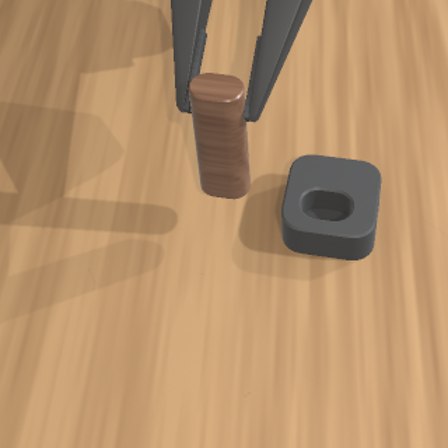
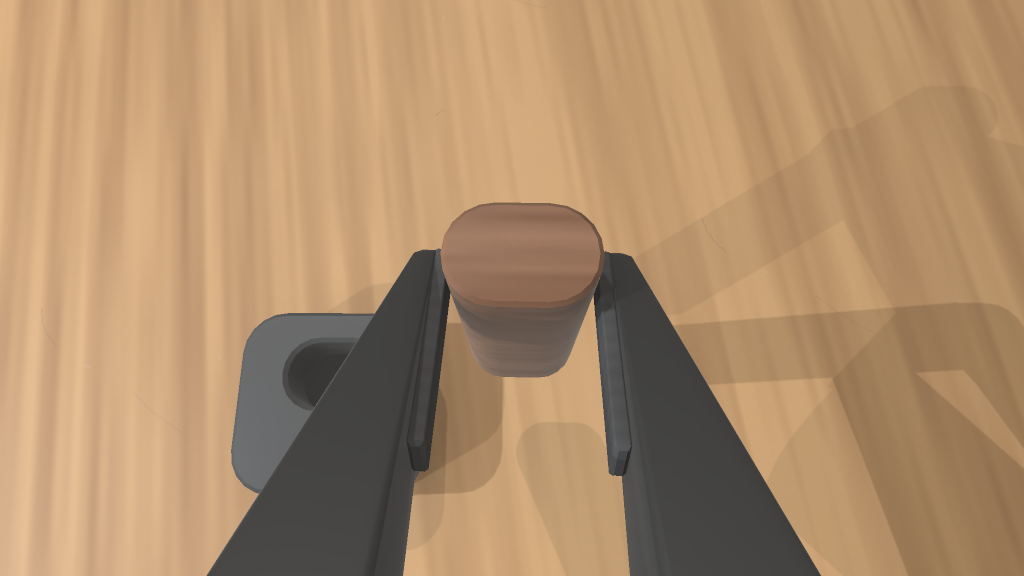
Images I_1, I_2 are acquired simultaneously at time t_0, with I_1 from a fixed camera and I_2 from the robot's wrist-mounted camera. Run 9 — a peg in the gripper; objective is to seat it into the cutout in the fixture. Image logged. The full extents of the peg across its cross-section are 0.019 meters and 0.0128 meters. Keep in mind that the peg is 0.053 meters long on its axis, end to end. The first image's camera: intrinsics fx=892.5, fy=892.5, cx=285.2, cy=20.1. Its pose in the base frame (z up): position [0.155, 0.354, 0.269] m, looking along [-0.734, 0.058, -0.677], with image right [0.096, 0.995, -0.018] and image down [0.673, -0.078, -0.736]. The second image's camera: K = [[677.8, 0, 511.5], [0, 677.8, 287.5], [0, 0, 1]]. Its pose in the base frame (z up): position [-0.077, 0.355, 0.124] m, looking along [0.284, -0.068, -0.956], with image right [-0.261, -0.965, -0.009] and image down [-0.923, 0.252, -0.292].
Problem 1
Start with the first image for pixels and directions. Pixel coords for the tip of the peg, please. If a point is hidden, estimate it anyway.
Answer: (225, 185)
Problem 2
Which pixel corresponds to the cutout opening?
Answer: (326, 204)
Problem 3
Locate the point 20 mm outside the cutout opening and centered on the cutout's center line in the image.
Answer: (327, 171)
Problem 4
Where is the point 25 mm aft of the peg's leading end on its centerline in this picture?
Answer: (221, 141)
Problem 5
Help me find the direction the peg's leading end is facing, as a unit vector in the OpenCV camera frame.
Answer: [0.01, 0.75, 0.67]
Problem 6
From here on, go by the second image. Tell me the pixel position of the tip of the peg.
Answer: (521, 344)
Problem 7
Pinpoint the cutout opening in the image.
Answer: (334, 373)
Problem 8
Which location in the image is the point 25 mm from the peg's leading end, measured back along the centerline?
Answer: (521, 312)
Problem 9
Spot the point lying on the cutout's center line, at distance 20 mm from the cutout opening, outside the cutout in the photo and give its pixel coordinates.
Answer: (304, 354)
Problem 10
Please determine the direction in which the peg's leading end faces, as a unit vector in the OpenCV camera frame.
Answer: [0.01, 0.28, 0.96]
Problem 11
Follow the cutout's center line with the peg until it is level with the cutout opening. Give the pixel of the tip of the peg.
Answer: (521, 354)
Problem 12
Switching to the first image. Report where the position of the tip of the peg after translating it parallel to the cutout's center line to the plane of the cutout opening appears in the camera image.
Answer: (227, 200)
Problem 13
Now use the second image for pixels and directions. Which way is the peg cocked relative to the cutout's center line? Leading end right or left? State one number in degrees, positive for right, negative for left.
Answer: 0
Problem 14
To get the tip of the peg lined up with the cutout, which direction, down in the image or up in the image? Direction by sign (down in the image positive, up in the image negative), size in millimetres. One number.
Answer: 4.0
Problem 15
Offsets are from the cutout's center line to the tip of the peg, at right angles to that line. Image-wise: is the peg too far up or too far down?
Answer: Too far up
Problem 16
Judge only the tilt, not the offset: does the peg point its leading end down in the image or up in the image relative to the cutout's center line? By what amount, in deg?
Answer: up, 1°
